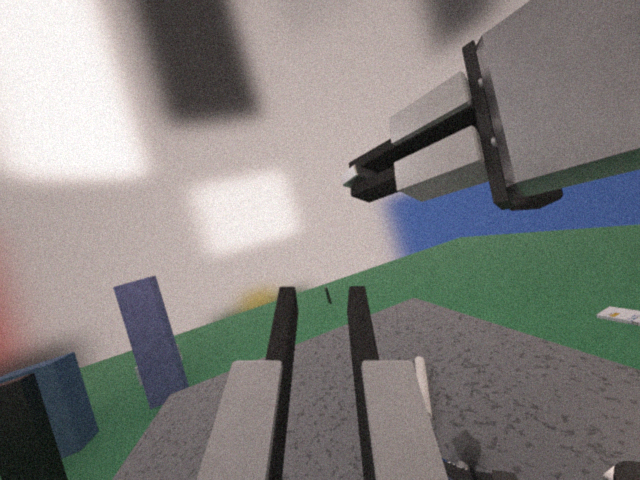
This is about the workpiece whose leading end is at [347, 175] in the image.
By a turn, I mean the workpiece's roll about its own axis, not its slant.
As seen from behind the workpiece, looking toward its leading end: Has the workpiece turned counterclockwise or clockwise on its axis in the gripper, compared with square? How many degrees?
9.9° clockwise

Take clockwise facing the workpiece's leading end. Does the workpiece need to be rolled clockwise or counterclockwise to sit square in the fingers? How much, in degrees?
9.9° clockwise

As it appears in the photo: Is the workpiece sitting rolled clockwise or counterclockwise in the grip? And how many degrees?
9.9° counterclockwise
